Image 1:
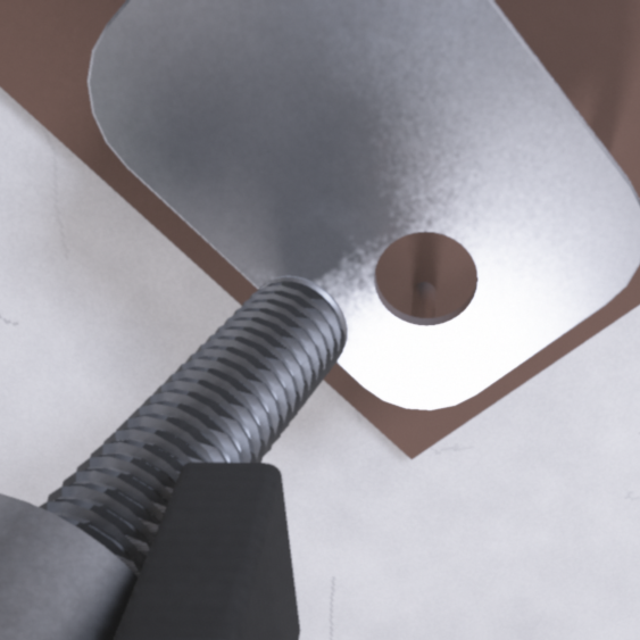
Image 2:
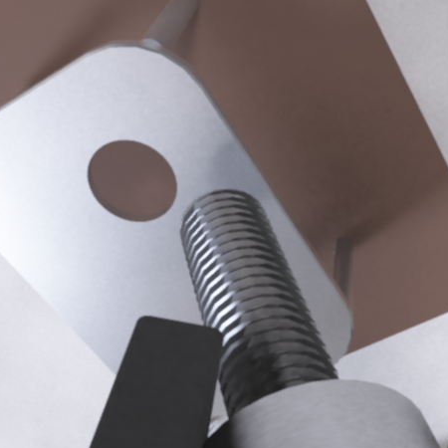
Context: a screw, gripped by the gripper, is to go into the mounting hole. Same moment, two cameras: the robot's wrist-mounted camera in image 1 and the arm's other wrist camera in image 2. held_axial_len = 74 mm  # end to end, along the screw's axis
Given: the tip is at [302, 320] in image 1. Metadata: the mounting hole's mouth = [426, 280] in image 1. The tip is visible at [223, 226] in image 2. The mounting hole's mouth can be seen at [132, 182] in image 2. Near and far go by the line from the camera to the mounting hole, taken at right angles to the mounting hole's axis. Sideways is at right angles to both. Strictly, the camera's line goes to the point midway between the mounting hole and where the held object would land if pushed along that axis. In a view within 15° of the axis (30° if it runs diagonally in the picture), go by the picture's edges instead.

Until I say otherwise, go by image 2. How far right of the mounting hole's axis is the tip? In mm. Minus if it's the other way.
+17.7
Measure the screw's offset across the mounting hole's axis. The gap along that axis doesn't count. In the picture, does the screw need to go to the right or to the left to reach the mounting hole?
It needs to go to the left.
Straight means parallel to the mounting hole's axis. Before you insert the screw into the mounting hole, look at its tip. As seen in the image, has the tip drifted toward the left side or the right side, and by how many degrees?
The left side, 17 degrees
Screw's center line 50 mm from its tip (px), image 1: [104, 545]
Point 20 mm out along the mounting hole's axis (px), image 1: [423, 344]
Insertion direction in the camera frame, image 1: [0.04, -0.59, 0.80]
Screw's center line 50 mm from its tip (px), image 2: [292, 423]
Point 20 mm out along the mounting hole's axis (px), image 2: [104, 236]
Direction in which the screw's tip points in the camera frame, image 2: [-0.28, -0.61, 0.74]
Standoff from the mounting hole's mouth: 11.3 mm
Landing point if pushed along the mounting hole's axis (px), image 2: [231, 196]
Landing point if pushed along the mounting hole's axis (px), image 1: [311, 286]
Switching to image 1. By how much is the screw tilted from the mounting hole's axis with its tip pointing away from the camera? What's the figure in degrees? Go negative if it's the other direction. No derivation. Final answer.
-5
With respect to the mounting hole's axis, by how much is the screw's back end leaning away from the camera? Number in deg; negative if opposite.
+5
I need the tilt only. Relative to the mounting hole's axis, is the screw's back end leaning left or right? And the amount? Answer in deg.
Left, 17°
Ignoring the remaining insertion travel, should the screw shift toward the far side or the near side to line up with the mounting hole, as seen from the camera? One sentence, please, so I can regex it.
It should shift toward the near side.
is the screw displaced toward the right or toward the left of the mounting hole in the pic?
toward the left
